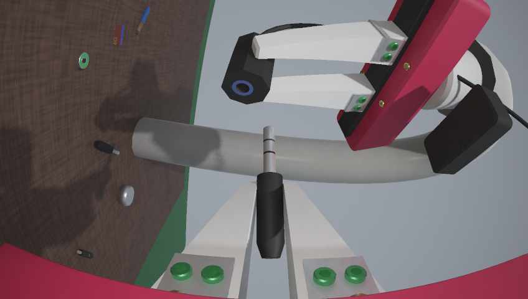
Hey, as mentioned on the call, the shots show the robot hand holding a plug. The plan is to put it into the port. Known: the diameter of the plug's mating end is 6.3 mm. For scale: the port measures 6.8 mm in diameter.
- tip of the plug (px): (268, 127)
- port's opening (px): (242, 88)
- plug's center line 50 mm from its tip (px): (270, 215)
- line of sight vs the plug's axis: 57°
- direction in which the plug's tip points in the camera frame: [-0.01, -0.90, 0.44]
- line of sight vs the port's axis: 47°
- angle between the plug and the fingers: 47°
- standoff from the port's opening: 1.2 mm
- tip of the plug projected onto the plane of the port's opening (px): (269, 126)
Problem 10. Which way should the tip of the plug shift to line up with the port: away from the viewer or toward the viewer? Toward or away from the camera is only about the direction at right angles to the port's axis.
toward
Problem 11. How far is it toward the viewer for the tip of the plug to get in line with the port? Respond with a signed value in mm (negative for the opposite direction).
27.1
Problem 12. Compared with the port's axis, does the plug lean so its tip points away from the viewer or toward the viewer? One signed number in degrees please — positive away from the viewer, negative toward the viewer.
-1
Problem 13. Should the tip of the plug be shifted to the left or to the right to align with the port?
left
